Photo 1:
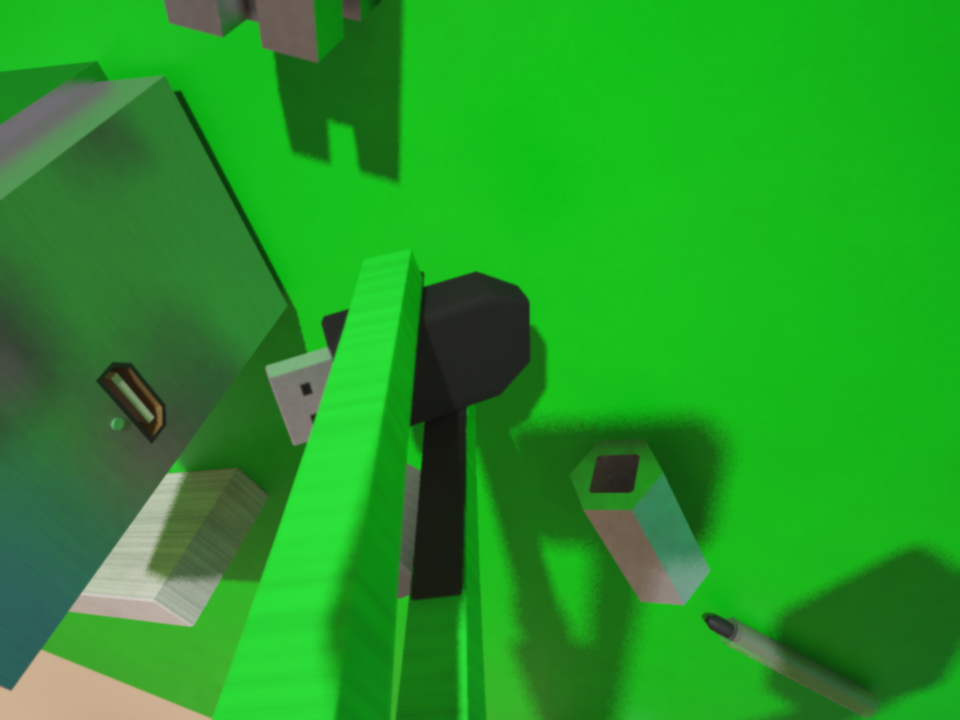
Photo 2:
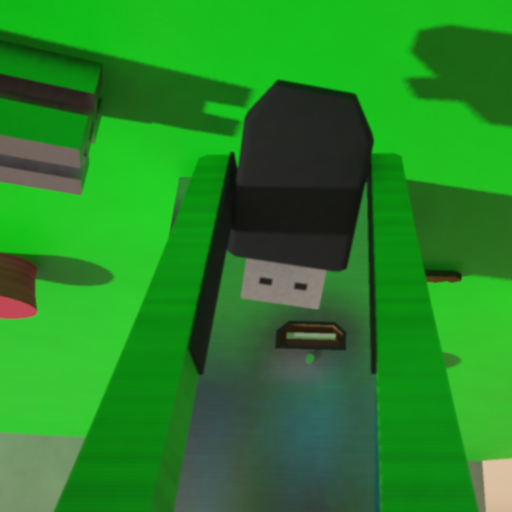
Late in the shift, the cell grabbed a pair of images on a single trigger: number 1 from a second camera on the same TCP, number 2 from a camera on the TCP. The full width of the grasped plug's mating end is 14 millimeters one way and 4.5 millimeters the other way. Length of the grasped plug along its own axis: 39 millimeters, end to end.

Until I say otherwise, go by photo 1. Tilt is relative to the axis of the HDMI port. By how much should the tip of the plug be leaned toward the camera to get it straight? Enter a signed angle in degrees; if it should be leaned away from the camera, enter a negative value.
-34.2°

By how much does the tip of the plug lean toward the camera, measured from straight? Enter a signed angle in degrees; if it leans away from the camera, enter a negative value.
34.2°

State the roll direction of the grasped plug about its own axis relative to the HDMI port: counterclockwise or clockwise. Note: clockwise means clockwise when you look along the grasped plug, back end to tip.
clockwise

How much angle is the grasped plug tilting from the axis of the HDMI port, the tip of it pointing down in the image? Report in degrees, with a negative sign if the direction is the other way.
26.0

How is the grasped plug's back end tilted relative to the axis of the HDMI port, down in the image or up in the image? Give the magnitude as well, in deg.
up, 26.0°

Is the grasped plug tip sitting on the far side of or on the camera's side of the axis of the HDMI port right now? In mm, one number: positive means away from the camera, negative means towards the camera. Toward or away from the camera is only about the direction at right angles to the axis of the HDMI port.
-4.3

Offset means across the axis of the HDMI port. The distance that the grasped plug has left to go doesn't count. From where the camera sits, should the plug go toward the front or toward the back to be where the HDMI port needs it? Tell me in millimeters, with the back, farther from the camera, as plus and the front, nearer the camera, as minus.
+4.3 mm

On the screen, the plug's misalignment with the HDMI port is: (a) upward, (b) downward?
(a) upward

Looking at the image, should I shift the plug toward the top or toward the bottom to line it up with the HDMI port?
Shift it toward the bottom of the image.
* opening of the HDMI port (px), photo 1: x=137, y=399
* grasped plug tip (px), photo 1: x=278, y=403
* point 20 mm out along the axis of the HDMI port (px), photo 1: x=235, y=411
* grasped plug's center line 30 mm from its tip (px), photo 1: x=471, y=341
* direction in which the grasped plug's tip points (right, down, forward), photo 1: [-0.92, 0.30, -0.26]
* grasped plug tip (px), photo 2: x=280, y=297
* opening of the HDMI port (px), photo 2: x=311, y=335
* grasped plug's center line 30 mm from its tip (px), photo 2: x=307, y=141
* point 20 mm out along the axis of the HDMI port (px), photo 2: x=308, y=310
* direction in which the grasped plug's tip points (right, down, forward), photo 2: [-0.19, 0.92, 0.35]
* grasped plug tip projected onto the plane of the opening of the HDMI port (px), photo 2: x=290, y=339
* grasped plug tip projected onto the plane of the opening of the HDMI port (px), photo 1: x=117, y=384

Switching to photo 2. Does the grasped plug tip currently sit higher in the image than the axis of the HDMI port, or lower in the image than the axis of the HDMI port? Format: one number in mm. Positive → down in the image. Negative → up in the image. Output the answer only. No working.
0.9
